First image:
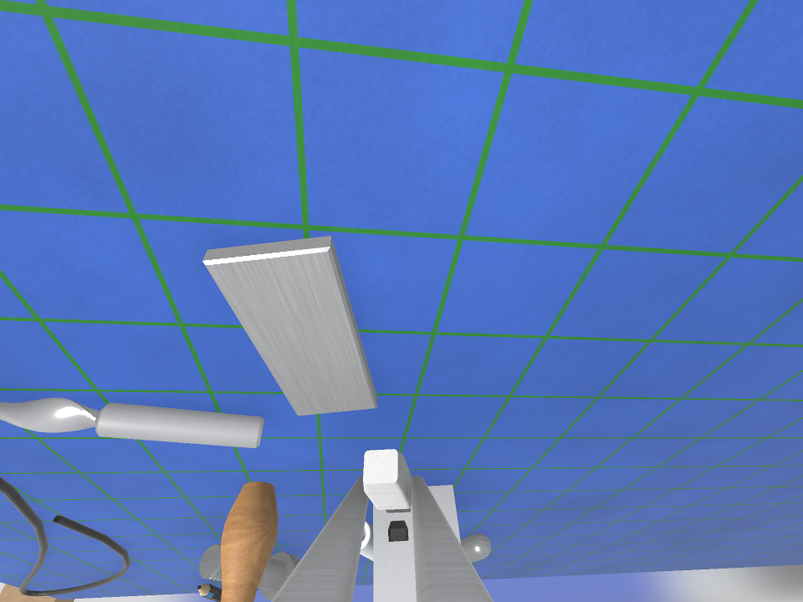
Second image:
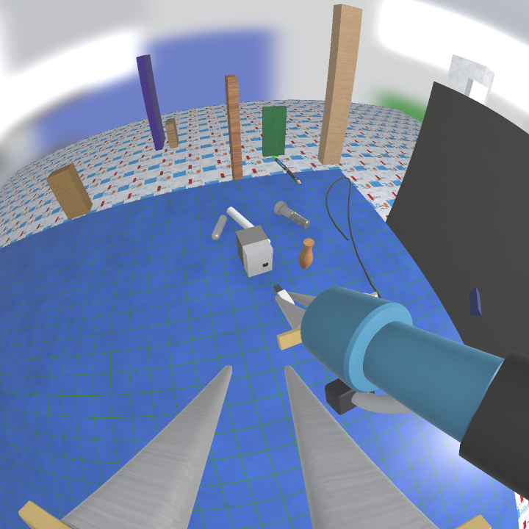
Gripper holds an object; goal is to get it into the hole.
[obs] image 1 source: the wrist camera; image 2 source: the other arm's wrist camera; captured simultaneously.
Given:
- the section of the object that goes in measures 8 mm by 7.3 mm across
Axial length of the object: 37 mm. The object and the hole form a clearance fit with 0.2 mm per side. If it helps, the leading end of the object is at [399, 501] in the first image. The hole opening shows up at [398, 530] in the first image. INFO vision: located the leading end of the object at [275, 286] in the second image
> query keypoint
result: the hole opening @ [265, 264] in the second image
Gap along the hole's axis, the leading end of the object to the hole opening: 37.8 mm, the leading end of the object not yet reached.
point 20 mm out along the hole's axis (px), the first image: [397, 516]
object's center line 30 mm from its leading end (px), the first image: [384, 473]
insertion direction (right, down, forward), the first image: [0.00, 0.69, 0.72]
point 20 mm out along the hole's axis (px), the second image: [270, 275]
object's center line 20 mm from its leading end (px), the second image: [283, 297]
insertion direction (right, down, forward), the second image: [-0.37, -0.73, 0.58]
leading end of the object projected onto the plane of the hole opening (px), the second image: [264, 265]
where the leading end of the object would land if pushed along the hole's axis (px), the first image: [399, 530]

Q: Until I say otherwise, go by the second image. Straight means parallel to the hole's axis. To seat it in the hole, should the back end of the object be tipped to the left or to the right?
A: left

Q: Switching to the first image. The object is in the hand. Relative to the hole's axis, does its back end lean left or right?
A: left
